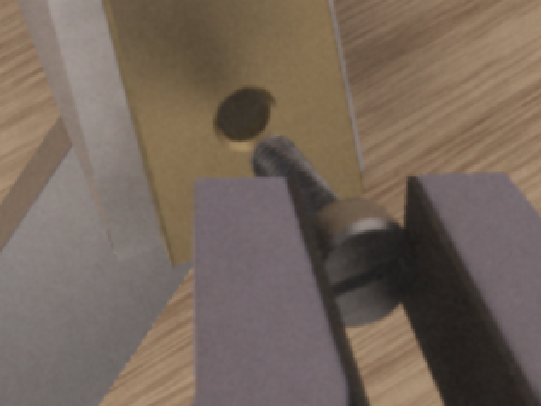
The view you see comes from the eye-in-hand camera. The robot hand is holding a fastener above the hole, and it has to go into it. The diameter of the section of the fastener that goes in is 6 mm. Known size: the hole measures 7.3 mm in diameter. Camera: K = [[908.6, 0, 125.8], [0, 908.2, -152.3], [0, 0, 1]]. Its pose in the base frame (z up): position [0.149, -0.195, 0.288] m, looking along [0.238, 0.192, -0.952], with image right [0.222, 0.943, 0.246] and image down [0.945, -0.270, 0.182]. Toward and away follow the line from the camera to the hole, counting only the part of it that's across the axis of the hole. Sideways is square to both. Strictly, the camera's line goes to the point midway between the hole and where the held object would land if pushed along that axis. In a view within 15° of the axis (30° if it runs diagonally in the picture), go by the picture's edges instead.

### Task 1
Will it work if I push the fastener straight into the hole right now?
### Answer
Yes. It's lined up and straight, so slide it straight in.

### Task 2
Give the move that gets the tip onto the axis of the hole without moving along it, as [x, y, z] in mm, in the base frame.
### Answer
[0.2, 0.6, 0.0]

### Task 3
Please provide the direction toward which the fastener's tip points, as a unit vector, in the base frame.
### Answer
[0.00, 0.00, -1.00]

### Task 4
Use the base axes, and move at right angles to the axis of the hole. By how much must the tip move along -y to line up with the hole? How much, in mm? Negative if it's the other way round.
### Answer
-1
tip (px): (272,157)
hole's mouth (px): (246,118)
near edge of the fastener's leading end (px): (259,140)
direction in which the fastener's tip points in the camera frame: [-0.25, -0.18, 0.95]

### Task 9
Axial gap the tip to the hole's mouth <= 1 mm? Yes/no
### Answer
no
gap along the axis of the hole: 10 mm
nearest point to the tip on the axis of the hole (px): (276,156)
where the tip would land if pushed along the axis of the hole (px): (242,119)
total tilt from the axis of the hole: 0 deg
